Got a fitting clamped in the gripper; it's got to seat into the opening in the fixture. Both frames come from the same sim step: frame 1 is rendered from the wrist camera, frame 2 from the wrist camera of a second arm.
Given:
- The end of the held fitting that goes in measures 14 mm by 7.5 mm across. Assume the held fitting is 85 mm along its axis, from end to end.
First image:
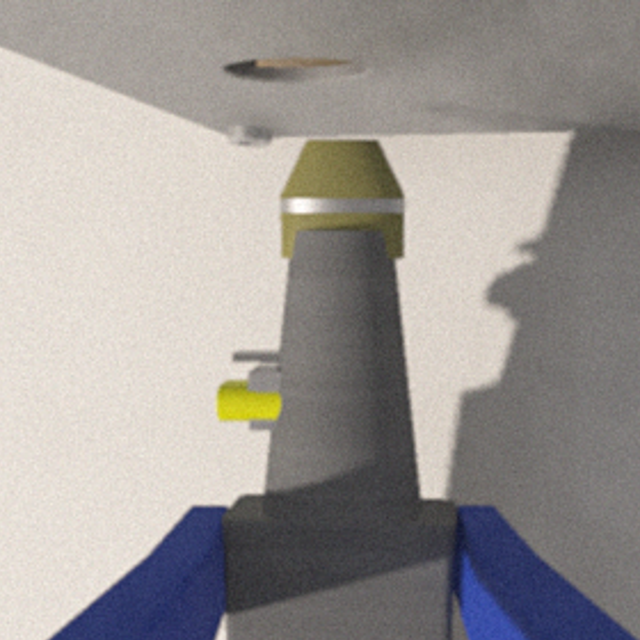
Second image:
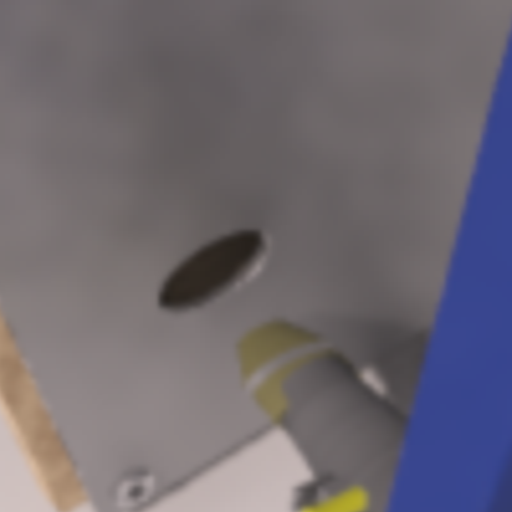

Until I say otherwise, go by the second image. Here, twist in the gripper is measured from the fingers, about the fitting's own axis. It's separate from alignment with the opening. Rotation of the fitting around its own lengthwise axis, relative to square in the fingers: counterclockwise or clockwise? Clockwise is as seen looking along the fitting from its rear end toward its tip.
counterclockwise

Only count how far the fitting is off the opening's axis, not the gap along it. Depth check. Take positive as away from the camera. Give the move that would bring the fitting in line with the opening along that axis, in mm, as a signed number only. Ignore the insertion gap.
-8.9

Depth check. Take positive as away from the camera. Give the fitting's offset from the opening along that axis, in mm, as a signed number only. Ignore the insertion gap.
+8.9

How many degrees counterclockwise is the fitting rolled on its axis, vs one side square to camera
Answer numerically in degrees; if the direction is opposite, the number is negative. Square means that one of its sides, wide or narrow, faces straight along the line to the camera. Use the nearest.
-34.0

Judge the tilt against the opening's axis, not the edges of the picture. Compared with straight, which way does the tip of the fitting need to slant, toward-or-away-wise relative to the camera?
Away from the camera

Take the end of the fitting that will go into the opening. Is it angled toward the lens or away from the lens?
Toward the lens

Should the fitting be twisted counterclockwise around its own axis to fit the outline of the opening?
yes

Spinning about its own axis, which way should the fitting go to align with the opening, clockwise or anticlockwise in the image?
It should go anticlockwise.
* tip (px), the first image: (342, 140)
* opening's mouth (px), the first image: (295, 71)
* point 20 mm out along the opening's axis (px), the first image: (286, 272)
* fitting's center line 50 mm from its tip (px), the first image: (342, 573)
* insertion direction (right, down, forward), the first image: [0.06, -0.98, -0.19]
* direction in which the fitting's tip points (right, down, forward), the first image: [0.00, -0.96, -0.29]
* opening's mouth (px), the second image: (215, 271)
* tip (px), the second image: (262, 334)
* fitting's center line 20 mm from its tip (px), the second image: (357, 443)
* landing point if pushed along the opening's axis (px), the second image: (239, 310)
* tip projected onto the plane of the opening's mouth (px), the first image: (344, 90)
